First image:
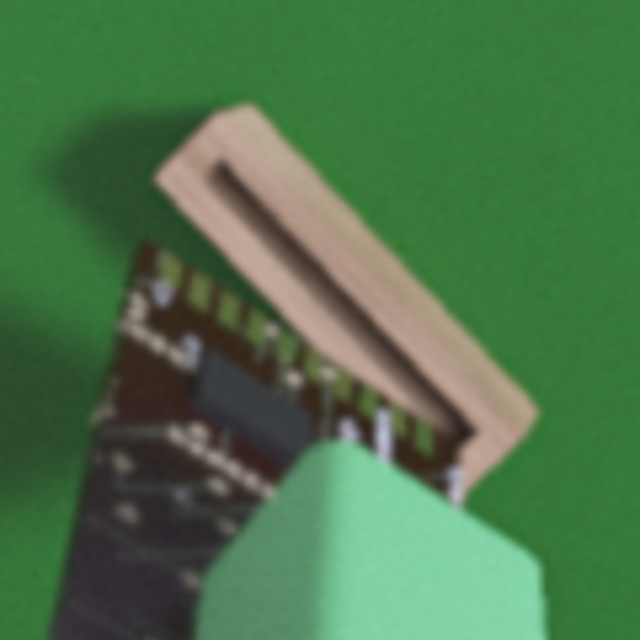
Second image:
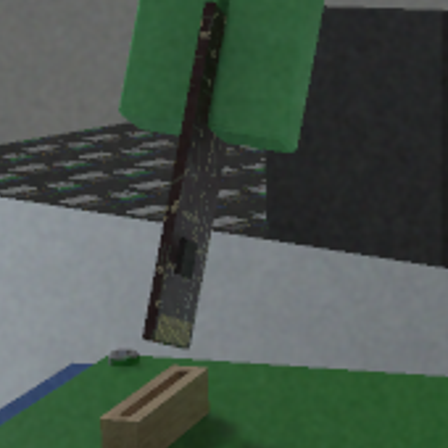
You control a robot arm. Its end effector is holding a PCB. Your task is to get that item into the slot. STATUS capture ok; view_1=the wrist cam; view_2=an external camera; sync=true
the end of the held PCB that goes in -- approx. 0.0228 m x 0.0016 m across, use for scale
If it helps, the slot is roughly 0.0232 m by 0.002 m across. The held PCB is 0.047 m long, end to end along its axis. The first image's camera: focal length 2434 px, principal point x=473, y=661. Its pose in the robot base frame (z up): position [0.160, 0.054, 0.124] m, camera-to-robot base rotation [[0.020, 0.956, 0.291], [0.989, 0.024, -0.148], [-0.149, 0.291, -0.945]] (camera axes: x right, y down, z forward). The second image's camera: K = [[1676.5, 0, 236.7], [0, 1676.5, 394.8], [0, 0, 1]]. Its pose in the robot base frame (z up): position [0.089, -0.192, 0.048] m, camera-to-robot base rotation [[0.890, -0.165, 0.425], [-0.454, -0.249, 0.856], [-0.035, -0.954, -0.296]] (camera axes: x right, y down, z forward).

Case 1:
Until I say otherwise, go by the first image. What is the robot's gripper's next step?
Tilt the PCB's back end 9 degrees to the left and 18 degrees toward the top of the picture, pivoting on its tip. Turn it 7 degrees clockwise, as seen from its back end. Shift the PCB 1.1 mm to the right and 1.6 mm toward the top of the picture. Then slide it straight in.
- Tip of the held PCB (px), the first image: x=299, y=351
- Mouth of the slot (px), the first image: x=341, y=306
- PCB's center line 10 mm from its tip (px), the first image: x=292, y=436
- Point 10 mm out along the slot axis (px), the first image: x=306, y=333
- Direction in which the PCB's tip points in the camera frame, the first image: [-0.02, -0.58, 0.81]
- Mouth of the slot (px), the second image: x=156, y=392
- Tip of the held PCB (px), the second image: x=166, y=345
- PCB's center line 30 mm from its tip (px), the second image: x=204, y=140
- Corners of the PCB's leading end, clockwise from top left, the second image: x=141, y=339, x=152, y=341, x=189, y=350, x=179, y=348
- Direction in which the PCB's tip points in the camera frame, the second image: [-0.18, 0.98, 0.01]
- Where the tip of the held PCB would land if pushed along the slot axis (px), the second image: x=169, y=392
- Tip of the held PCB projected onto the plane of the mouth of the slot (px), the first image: x=324, y=331
